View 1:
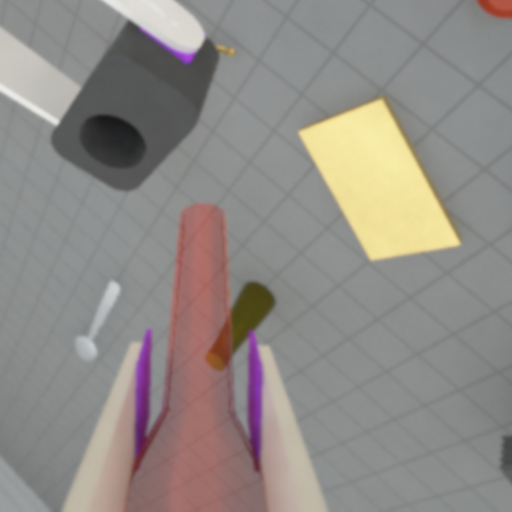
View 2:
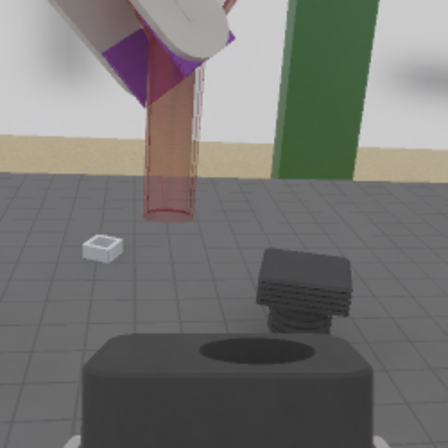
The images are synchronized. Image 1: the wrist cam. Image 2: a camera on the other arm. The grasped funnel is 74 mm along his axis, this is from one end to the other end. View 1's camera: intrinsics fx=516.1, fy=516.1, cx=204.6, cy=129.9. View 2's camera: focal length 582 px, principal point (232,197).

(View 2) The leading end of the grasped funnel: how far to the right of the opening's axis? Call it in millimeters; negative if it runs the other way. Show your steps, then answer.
Tip at (168,217), opening at (257,349)
Gap along the axis ≈ 21.6 mm
Pushed straight in, it lands at (167,322)
Its miss has a component of 88.8 px to the left
Scale that way ≈ 5.41 px/mm
Offset = 88.8 / 5.41 = 16.4 mm
Final answer: -16.4
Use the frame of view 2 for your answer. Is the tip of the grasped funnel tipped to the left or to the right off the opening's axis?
left
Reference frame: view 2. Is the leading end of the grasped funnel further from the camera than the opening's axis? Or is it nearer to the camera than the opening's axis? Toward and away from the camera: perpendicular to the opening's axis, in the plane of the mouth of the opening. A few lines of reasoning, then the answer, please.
View 2: tip at (168,217), opening at (257,349)
View 1: tip at (203,216), opening at (112,142)
Let g be the gap along the axis, d the offset away from view 2's camera, and s the offset to the right in view 2
s ≈ -16.4 mm
In view 2 it looks 26.2 mm out along the axis: 0.98 g + 0.22 d + 0.02 s = 26.2
In view 1 it looks 26.4 mm across the axis (right is positive): 1.0 d - 0.09 s = 26.4
Solving: g = 21.5 mm, d = 24.9 mm
Final answer: further
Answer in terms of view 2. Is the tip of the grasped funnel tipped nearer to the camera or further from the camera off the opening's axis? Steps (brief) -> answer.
If it were straight, the grasped funnel would be seen about 90° from end-on
It's seen about 103° from end-on
Its back end leans 103 - 90 = 13° further from the camera, so its tip points nearer to the camera
Final answer: nearer
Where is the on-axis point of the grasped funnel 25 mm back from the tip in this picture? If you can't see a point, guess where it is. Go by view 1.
(200,322)
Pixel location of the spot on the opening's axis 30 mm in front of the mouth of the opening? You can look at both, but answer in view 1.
(68,225)
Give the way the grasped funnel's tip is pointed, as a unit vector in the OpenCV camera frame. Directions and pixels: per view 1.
[0.02, -0.74, 0.68]
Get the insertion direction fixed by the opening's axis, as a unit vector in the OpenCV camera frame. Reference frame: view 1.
[0.20, -0.61, 0.76]
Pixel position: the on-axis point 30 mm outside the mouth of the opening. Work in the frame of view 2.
(257,167)
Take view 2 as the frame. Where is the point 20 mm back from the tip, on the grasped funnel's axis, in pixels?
(173,128)
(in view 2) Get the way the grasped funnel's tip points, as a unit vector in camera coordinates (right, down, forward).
[-0.02, 0.96, -0.27]
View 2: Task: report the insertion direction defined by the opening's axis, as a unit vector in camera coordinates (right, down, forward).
[-0.01, 1.00, -0.04]
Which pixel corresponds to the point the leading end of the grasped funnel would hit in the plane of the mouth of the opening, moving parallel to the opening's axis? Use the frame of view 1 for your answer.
(219,155)
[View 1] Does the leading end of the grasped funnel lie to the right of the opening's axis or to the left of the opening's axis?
right
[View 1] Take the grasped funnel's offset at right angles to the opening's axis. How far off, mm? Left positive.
-28.1 mm
